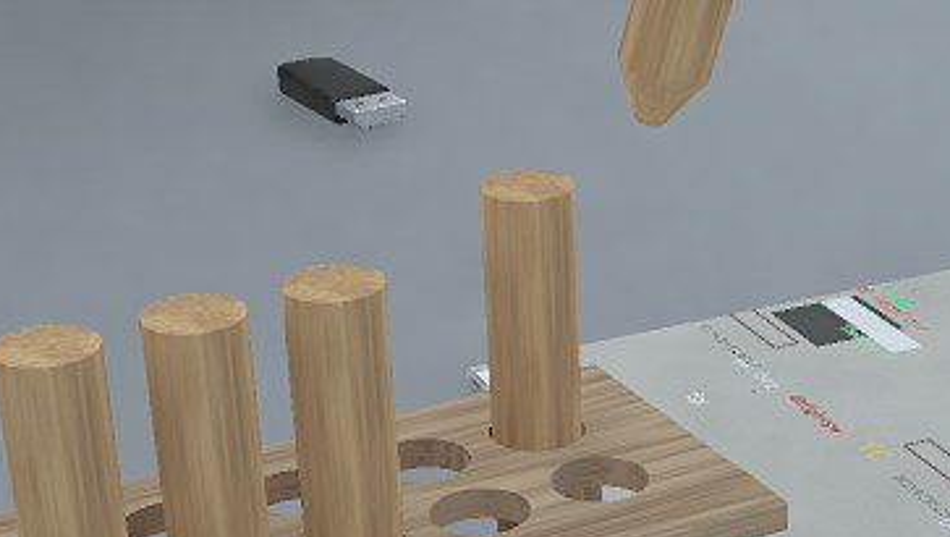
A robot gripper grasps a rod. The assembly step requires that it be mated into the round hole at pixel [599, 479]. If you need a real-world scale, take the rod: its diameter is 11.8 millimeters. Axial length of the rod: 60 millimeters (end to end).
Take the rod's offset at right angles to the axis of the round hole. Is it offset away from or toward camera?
Away

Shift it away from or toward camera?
Toward

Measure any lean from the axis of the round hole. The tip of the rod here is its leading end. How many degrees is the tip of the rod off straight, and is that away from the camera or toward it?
5°, toward the camera

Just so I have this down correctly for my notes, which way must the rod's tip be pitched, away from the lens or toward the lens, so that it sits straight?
Away

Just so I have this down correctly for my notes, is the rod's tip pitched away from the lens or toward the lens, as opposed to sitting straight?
Toward

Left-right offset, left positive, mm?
-7.0 mm

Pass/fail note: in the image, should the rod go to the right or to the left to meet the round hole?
To the left

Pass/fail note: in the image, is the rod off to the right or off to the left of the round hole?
Off to the right

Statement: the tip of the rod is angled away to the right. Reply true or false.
false

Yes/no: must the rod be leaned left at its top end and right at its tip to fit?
yes

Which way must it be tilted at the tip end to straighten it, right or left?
right
